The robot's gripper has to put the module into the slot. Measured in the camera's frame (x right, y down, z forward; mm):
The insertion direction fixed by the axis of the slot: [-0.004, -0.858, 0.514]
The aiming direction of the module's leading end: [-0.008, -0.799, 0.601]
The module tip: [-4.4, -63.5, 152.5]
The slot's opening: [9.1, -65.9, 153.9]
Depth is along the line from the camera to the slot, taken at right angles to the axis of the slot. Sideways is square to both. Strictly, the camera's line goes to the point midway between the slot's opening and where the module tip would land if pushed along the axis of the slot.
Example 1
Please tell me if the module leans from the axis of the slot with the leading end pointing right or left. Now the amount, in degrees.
Left, 0.4 degrees
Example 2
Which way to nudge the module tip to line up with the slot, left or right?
Right
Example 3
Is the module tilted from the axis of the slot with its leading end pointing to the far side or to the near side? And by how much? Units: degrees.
Far side, 6.0 degrees
